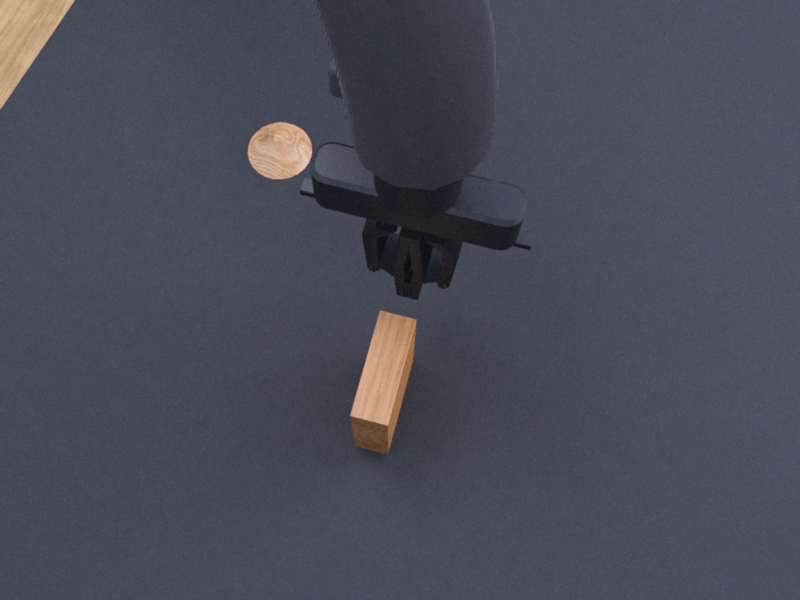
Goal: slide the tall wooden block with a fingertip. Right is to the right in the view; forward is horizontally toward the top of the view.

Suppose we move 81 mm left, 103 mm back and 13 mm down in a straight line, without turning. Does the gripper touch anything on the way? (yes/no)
yes
